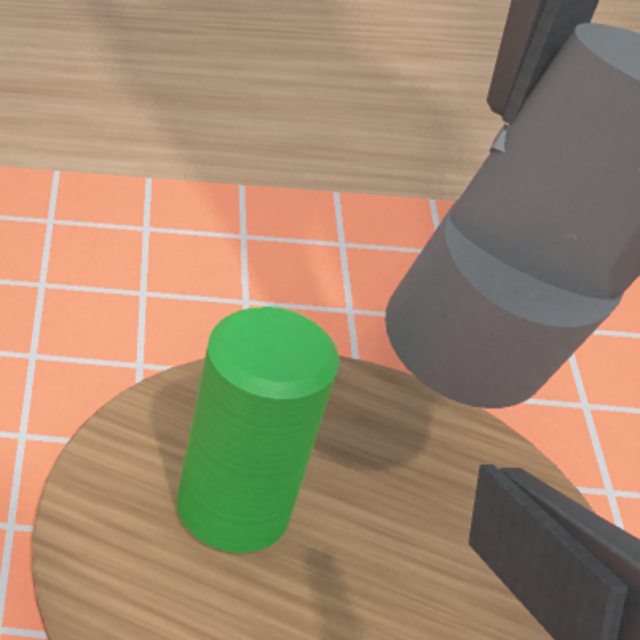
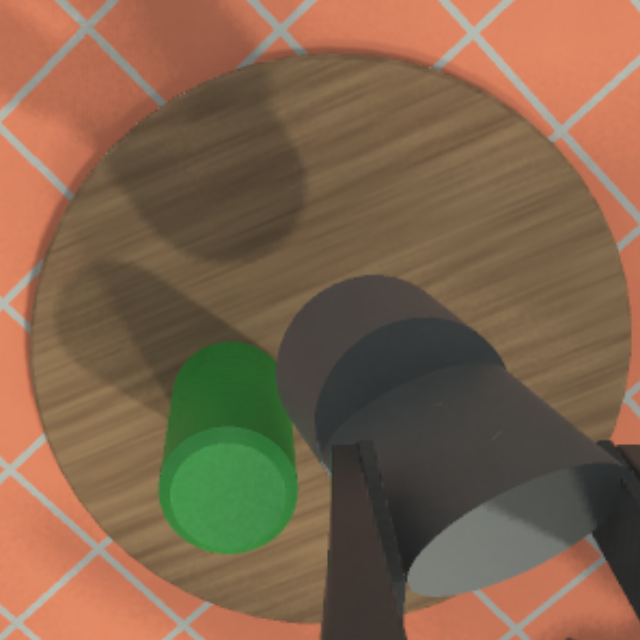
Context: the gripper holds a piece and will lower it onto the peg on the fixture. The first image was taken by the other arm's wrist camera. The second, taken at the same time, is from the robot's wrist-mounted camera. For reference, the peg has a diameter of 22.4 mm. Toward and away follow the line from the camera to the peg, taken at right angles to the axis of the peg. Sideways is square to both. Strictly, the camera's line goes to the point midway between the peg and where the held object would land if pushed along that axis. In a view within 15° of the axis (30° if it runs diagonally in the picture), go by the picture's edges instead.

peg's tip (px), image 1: [275, 343]
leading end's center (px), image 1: [466, 338]
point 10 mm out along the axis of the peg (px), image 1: [286, 300]
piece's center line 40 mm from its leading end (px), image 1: [597, 174]
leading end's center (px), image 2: [366, 365]
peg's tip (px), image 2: [228, 496]
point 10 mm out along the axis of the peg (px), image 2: [227, 523]
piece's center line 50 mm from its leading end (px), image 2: [490, 497]
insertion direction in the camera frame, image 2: [0.00, -0.32, 0.95]
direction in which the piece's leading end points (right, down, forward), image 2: [-0.21, -0.31, 0.93]
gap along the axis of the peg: 3 mm
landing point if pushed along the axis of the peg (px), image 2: [364, 358]
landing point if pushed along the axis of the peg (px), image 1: [460, 351]
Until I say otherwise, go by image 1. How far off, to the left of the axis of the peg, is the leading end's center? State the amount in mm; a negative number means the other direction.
-29
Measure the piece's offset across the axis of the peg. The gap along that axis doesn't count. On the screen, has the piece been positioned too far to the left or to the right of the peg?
It has been positioned too far to the right.
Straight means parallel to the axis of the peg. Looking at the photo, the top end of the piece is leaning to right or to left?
right
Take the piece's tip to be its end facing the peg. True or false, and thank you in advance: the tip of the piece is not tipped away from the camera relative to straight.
False
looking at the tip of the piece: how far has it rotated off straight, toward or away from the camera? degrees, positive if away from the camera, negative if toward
+5°
